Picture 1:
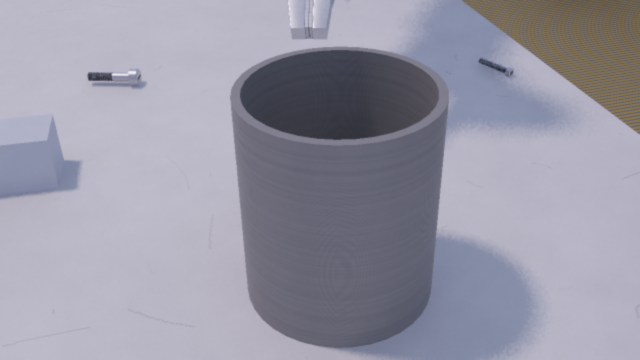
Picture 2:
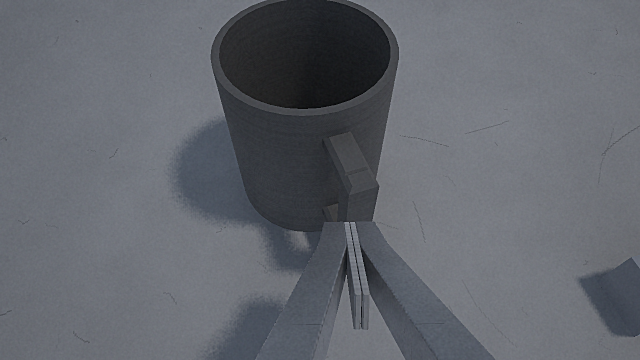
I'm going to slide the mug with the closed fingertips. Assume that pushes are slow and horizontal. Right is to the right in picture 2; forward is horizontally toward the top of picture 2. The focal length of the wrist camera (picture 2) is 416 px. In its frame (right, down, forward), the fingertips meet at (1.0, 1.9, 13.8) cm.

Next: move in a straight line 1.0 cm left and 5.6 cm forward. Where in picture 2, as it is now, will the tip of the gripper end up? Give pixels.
(320, 112)

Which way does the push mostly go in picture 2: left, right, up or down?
up

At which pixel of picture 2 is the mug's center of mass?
(311, 138)

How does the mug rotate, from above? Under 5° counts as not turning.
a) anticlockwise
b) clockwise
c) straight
c

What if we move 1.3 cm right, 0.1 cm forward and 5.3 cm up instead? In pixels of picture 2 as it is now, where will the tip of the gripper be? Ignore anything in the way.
(420, 122)

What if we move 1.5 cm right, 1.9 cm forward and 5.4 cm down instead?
(372, 253)

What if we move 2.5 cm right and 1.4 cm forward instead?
(419, 199)
